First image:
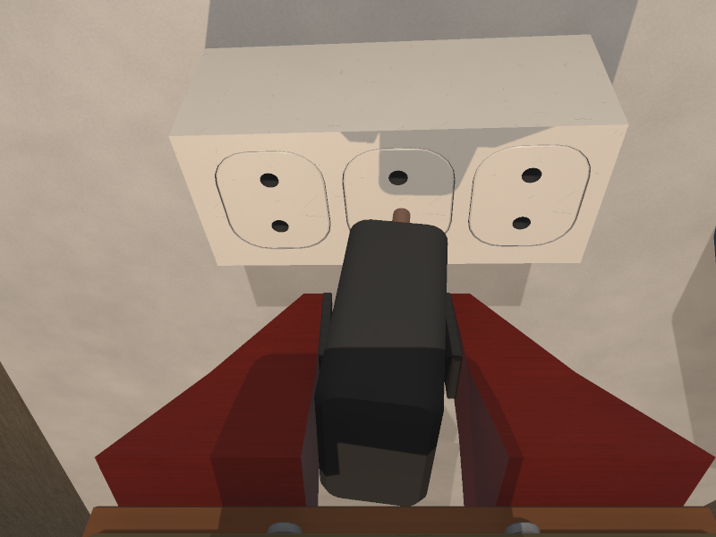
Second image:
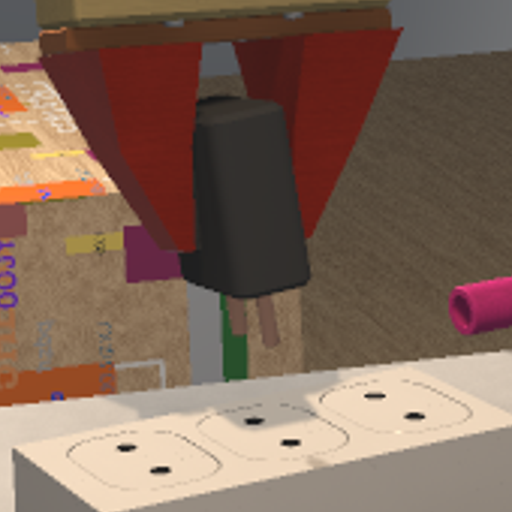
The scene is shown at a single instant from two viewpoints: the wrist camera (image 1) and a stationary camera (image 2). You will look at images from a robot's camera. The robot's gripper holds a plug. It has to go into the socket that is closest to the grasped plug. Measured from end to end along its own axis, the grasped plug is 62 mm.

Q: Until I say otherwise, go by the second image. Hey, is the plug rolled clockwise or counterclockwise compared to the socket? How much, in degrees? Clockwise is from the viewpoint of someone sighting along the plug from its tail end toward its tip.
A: clockwise, 4°

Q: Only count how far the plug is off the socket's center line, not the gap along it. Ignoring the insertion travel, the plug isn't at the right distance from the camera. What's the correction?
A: Bring it closer to the camera.

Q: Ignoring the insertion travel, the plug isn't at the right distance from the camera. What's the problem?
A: It's too far from the camera.

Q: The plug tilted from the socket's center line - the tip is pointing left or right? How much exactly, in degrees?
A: right, 7°

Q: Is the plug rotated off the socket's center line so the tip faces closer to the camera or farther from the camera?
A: closer

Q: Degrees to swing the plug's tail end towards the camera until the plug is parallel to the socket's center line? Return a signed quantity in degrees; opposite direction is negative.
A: 4

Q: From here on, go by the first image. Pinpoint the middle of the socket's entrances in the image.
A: x=398, y=202

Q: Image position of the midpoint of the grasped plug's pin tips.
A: x=399, y=242

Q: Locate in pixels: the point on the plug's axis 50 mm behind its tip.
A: x=380, y=402

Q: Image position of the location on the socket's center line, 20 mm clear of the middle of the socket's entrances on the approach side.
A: x=398, y=252

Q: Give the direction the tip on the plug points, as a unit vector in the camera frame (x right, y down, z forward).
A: [0.13, -0.68, 0.72]

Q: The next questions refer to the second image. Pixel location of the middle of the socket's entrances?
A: x=272, y=431

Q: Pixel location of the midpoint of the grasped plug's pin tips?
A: x=256, y=339

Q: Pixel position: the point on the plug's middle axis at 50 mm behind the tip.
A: x=224, y=151

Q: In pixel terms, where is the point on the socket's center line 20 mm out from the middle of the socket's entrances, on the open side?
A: x=268, y=356

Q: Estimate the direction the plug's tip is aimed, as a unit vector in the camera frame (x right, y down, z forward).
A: [0.17, 0.99, 0.01]

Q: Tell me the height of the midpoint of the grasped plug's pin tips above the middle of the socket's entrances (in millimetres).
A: 22.6 mm

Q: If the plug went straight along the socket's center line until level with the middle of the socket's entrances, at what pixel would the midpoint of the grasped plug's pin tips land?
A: x=259, y=423

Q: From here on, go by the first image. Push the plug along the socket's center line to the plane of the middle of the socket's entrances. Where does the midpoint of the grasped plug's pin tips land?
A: x=399, y=184

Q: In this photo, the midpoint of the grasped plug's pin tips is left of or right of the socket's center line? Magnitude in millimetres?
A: right, 0.3 mm
